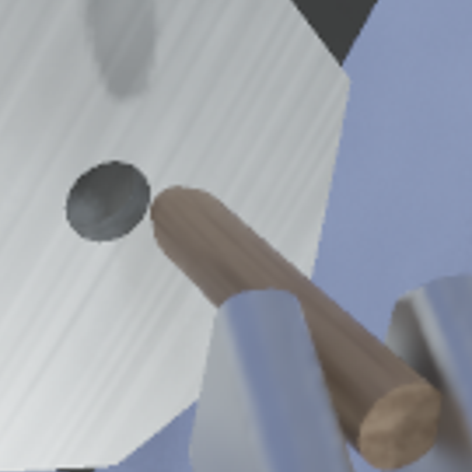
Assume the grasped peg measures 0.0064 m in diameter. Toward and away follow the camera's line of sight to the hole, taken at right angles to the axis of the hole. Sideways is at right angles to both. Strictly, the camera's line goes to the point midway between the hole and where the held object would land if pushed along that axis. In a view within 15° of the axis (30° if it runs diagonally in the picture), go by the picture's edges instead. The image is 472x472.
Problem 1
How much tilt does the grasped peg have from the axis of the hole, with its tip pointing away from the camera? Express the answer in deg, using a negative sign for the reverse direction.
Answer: 3

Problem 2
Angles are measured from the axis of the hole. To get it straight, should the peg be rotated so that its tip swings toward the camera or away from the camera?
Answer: Toward the camera

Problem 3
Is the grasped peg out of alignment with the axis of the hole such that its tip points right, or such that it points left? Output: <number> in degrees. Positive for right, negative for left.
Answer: -2

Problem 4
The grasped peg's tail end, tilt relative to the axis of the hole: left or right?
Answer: Right

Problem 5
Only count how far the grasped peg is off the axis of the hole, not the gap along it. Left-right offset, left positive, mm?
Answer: -4 mm

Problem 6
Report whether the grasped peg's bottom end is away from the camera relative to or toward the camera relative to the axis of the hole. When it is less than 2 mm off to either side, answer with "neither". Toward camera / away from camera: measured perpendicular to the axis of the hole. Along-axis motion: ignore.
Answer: neither

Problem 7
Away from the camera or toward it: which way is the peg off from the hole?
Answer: toward

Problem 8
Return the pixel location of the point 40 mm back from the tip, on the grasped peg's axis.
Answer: [395, 420]

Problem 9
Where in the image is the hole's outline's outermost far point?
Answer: [132, 230]

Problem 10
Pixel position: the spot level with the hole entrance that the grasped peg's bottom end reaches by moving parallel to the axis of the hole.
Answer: [137, 168]

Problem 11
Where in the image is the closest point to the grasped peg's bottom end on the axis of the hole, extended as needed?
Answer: [141, 244]
